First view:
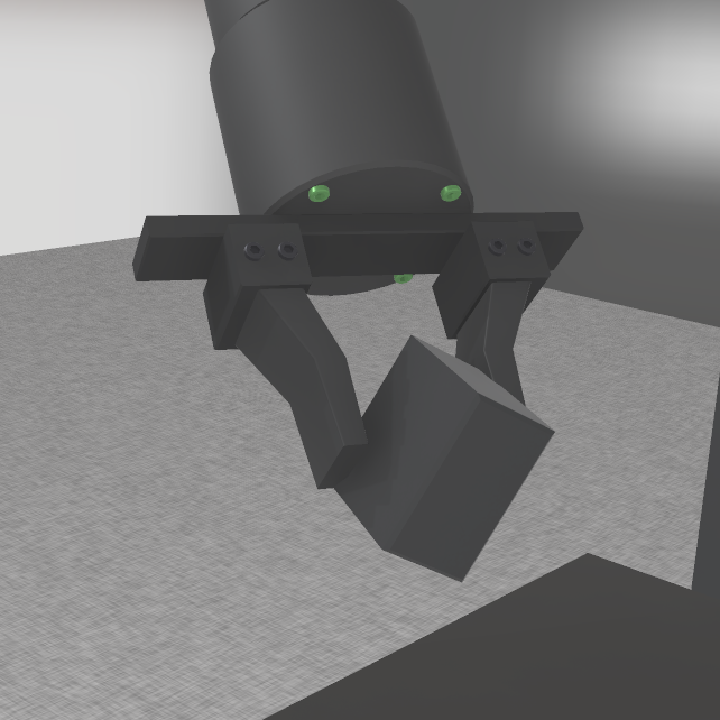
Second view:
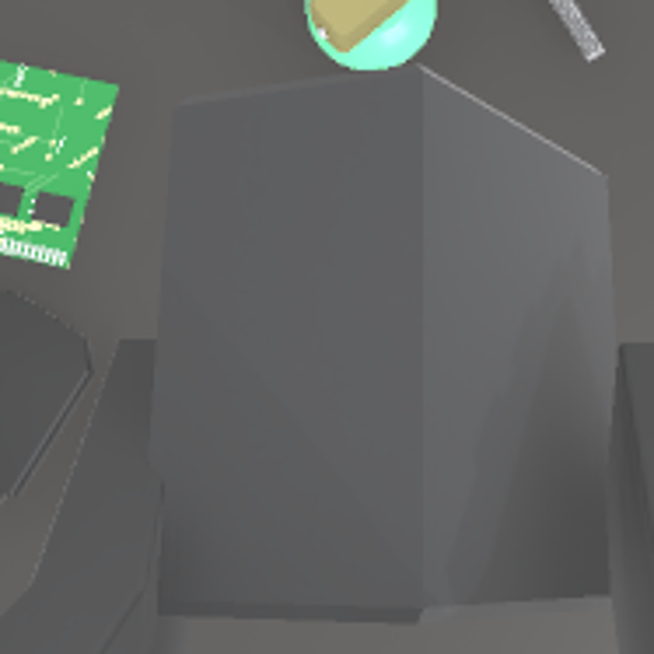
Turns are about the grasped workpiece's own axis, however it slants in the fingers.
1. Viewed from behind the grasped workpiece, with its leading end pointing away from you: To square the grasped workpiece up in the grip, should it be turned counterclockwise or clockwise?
clockwise
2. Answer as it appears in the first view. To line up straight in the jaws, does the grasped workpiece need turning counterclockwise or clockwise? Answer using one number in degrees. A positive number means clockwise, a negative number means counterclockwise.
-27
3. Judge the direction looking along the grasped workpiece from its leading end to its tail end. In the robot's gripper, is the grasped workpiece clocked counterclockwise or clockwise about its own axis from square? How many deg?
clockwise, 27 degrees
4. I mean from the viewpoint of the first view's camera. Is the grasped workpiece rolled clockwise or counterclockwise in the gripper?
clockwise
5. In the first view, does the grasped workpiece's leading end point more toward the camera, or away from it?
toward
